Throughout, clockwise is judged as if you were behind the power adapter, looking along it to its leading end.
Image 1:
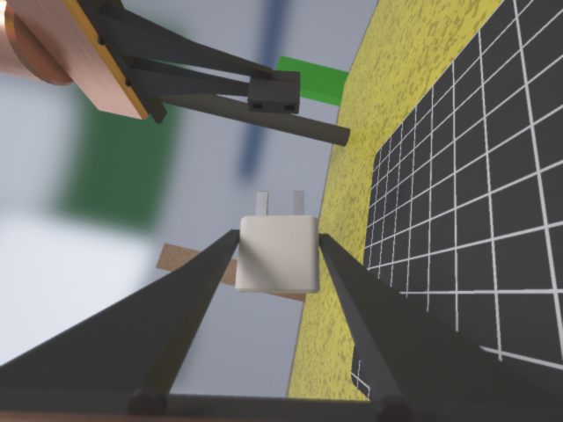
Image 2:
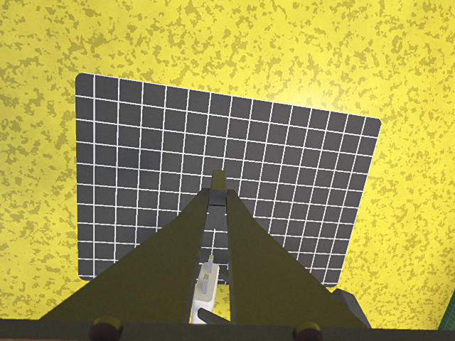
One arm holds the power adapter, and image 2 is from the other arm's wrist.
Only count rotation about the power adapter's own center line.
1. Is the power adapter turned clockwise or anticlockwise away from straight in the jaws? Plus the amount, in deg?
anticlockwise, 7°
